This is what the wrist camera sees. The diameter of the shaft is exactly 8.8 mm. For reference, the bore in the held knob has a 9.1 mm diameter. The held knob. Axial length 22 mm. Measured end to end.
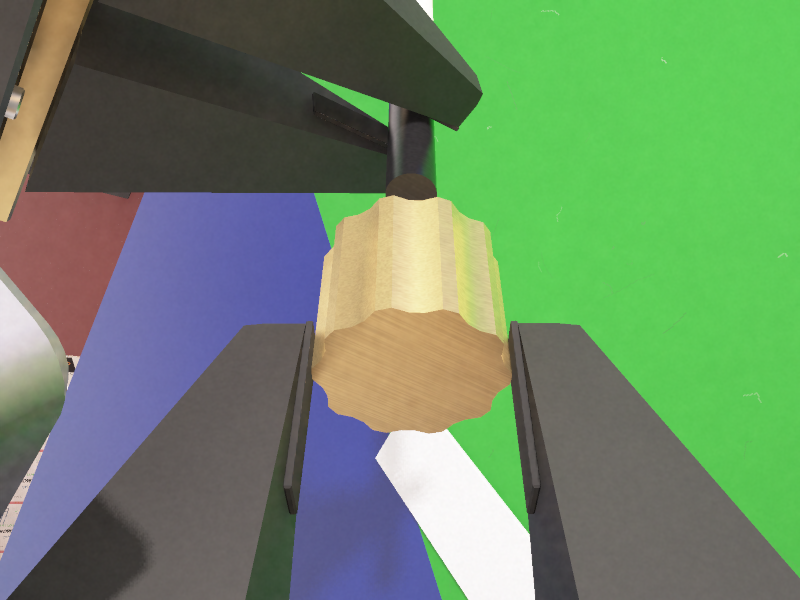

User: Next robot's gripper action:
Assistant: It's lined up and straight, so push it straight on.
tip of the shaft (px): (411, 194)
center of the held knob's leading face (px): (411, 264)
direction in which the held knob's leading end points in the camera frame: [-0.01, -0.71, 0.70]
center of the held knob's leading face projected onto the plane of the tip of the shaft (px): (411, 194)
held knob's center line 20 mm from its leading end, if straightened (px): (411, 363)
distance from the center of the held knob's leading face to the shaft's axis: 0 mm
